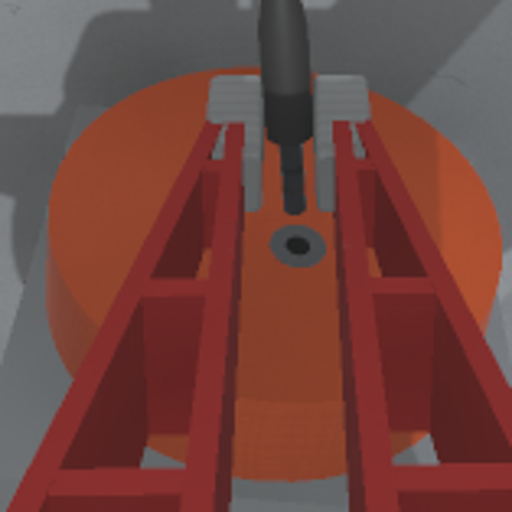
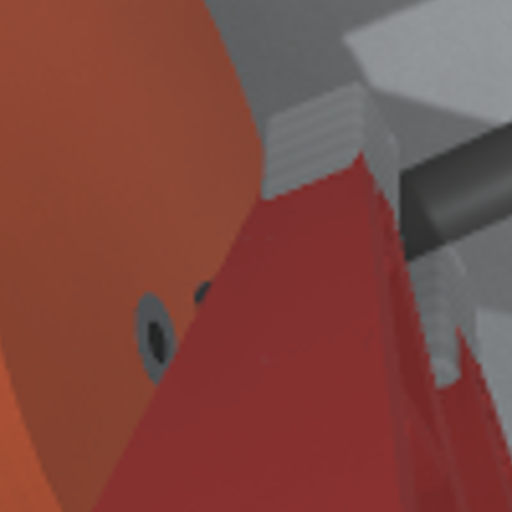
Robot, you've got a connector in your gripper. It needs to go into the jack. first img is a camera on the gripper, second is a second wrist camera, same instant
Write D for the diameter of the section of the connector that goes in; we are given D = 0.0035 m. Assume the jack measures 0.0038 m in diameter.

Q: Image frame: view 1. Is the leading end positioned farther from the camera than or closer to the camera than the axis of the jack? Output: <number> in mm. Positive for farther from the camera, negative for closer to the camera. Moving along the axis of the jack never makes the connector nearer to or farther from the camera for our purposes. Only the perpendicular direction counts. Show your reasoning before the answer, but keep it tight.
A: View 1: leading end at [295, 210], jack at [298, 245]
View 2: leading end at [202, 305], jack at [157, 341]
Let g be the gap along the axis, d the offset away from view 1's camera, and s the offset to the right in view 1
s ≈ -1.2 mm
In view 1 it looks 4.9 mm out along the axis: 0.72 g + 0.7 d = 4.9
In view 2 it looks 4.4 mm out along the axis: 0.93 g + 0.34 d + 0.17 s = 4.4
Solving: g = 3.8 mm, d = 3.1 mm
Final answer: 3.1

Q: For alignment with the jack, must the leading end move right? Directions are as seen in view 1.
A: Yes

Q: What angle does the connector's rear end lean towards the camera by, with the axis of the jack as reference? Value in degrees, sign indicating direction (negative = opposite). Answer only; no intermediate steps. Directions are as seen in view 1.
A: -4

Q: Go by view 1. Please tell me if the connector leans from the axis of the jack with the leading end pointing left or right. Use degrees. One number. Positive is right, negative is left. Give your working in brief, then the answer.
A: Leading end at [295, 210]
30 mm back along its center line: [283, 36]
If it were straight, that would be at [320, 47]
The difference has a component of 38.3 px left
At about 6.98 px/mm, that's 38.3 / 6.98 = 5.5 mm
Its rear end leans asin(5.5 / 30) = 11° that way, so its leading end points right
Final answer: 11
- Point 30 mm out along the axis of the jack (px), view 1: [323, 84]
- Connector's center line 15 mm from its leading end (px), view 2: [354, 239]
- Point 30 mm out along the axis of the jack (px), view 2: [491, 274]
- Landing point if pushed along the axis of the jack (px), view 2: [160, 313]
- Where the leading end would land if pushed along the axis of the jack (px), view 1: [292, 230]
